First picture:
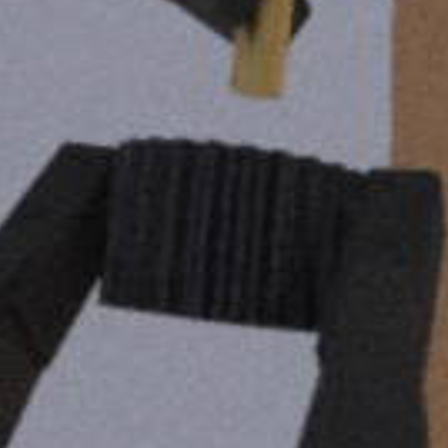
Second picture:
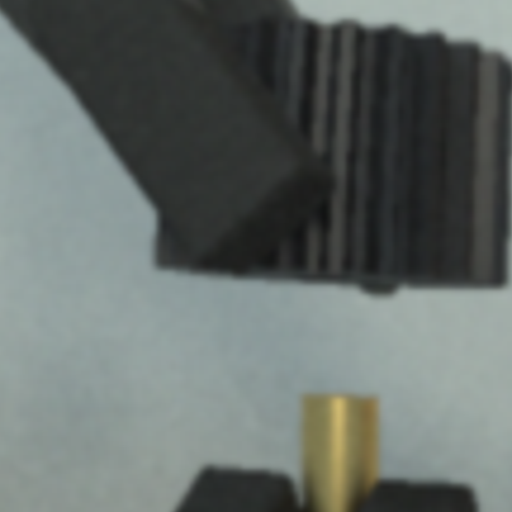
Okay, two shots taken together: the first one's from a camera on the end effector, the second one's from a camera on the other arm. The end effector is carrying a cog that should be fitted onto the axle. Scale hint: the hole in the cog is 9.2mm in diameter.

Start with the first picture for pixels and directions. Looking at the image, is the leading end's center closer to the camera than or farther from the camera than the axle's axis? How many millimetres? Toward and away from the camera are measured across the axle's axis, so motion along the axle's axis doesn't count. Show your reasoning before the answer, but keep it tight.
The first picture: leading end at (243, 167), axle at (255, 92)
The second picture: leading end at (331, 279), axle at (340, 395)
Let g be the gap along the axis, d the offset away from the first picture's camera, and s the offset to the right in the first picture
s ≈ -0.5 mm
In the first picture it looks 9.7 mm out along the axis: 0.97 g + 0.25 d = 9.7
In the second picture it looks -1.1 mm across the axis (right is positive): 0.8 d + 0.6 s = -1.1
Solving: g = 10.3 mm, d = -1.0 mm
Answer: 1.0 mm closer
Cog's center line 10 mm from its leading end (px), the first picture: (236, 246)
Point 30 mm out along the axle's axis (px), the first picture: (234, 324)
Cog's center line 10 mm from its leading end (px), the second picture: (336, 167)
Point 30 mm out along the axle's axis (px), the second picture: (354, 60)
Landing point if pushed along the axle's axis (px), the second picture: (328, 394)
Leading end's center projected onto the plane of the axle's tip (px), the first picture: (251, 90)
